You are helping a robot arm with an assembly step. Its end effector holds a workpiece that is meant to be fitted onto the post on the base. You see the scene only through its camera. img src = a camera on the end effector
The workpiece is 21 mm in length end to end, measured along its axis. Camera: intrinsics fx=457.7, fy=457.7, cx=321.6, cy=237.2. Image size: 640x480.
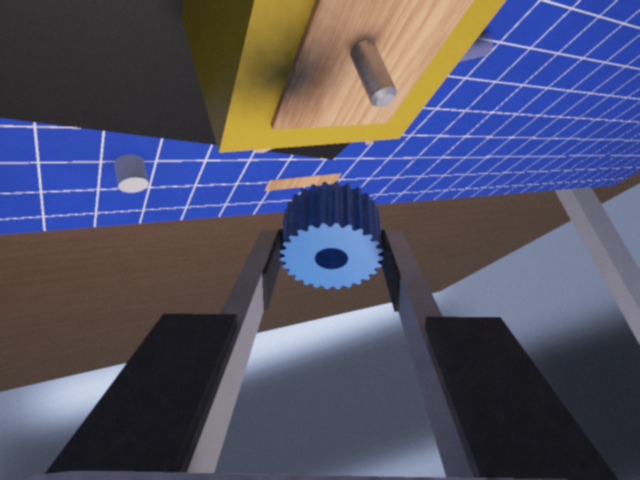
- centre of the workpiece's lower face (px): (331, 217)
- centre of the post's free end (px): (385, 100)
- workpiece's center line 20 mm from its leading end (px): (331, 256)
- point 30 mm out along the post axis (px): (414, 166)
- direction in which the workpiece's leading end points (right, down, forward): [0.02, -0.74, 0.67]
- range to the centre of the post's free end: 18.5 cm
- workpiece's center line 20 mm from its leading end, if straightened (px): (348, 264)
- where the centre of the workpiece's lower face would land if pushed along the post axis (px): (306, 148)
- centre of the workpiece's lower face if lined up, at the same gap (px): (417, 172)

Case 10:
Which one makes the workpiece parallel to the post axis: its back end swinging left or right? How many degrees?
right, 12°

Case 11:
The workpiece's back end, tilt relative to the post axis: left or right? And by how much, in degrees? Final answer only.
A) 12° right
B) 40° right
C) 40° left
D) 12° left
D

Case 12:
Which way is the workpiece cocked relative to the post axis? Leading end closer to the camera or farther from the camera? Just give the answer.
farther

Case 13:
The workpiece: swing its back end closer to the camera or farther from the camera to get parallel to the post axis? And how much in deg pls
farther, 27°

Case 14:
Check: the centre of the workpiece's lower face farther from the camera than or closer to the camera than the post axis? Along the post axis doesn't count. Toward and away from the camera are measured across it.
farther

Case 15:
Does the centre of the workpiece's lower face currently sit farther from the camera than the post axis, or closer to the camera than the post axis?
farther

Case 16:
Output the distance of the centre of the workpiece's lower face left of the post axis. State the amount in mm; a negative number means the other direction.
35.8
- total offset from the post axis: 36.9 mm
